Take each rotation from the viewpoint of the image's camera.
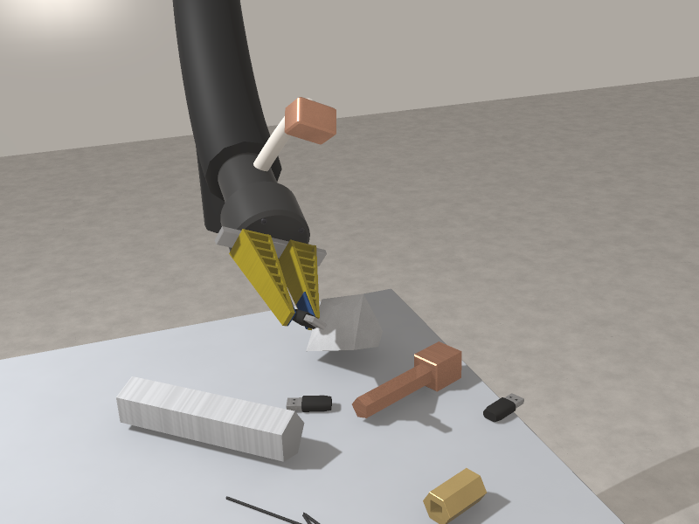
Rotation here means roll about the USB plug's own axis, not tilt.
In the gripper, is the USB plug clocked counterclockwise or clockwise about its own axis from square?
Clockwise
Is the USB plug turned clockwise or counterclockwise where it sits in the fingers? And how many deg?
18.6° clockwise
